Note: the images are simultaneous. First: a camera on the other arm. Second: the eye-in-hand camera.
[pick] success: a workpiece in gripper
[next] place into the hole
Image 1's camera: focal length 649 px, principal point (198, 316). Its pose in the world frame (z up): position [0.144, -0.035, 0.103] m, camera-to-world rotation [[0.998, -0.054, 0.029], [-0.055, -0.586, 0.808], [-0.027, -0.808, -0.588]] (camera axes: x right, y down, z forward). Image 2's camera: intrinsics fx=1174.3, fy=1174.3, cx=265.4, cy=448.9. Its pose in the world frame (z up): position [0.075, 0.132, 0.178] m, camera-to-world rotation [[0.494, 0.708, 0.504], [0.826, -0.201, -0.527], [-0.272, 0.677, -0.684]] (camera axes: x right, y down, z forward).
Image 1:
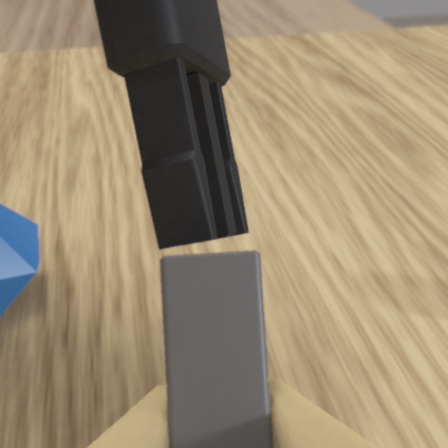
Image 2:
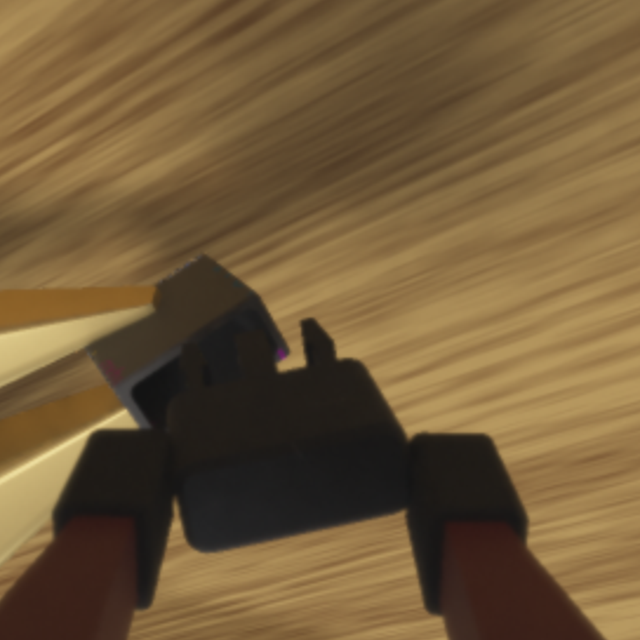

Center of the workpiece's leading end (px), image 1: (207, 240)
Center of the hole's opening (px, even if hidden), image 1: (210, 270)
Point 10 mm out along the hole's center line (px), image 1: (206, 196)
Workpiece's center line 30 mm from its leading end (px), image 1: (165, 26)
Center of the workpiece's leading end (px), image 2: (253, 356)
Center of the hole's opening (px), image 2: (205, 370)
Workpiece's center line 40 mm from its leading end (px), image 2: (289, 468)
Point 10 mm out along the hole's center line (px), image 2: (227, 393)
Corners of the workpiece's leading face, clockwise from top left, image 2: (181, 344), (314, 316), (323, 368), (192, 396)
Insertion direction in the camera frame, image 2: [-0.35, -0.37, 0.86]
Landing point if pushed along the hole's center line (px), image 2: (240, 345)
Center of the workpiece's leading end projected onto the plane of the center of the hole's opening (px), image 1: (209, 277)
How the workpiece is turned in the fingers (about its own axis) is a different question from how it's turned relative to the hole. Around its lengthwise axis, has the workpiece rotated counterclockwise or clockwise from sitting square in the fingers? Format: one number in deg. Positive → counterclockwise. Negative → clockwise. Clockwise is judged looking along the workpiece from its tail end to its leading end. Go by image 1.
11
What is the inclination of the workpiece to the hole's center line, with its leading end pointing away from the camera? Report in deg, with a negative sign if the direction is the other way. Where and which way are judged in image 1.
12
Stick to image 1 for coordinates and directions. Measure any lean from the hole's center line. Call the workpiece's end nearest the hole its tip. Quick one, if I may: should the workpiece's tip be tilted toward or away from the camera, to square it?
Toward
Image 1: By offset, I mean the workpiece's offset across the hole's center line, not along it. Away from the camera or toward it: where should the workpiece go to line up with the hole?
Toward it
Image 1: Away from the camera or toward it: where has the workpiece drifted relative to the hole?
Away from it
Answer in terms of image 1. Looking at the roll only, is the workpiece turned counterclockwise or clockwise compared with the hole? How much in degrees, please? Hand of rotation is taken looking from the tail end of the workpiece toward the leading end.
Clockwise, 19°
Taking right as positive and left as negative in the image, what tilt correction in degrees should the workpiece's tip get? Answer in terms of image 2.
-14°
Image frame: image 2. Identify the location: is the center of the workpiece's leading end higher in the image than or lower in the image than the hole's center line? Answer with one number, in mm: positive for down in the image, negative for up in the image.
-3
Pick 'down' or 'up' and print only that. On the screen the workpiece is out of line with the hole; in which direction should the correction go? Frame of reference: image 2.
down
